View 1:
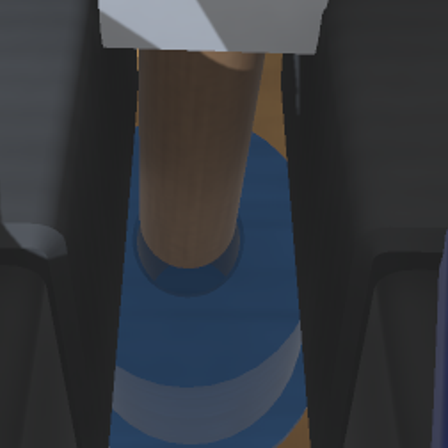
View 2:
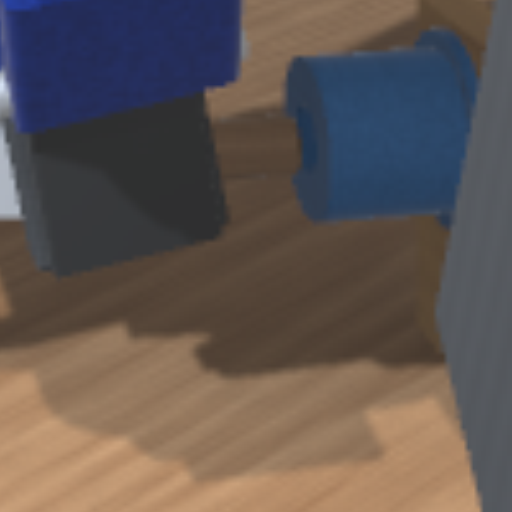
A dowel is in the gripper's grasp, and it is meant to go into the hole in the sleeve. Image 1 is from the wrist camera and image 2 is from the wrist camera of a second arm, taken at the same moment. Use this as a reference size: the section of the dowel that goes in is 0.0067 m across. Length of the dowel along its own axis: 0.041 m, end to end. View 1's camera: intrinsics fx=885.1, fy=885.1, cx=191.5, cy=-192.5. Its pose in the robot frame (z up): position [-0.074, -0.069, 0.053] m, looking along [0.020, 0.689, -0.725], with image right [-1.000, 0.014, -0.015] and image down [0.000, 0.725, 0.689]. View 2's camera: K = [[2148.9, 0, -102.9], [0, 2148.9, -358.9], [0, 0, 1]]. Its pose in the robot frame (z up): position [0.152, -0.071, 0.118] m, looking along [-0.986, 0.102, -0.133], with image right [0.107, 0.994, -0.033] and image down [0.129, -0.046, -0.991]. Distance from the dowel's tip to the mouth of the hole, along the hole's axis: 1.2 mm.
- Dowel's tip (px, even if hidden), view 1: (187, 220)
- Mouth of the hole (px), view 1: (188, 236)
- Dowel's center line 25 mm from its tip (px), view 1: (203, 19)
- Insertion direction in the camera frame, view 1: [0.01, 0.73, 0.69]
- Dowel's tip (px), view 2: (296, 145)
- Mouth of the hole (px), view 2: (306, 139)
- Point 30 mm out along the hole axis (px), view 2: (41, 158)
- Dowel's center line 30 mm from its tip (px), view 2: (29, 160)
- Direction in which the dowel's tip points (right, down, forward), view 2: [1.00, -0.04, 0.05]
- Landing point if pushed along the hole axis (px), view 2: (306, 144)
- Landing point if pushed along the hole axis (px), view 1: (187, 227)

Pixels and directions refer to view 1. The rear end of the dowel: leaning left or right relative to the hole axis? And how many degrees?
Right, 3°

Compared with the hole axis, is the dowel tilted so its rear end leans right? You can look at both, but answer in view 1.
Yes

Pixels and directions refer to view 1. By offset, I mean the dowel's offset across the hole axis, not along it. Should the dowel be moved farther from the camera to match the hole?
No

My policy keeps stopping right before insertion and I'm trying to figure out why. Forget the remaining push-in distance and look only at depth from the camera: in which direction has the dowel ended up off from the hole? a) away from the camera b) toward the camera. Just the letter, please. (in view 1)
a
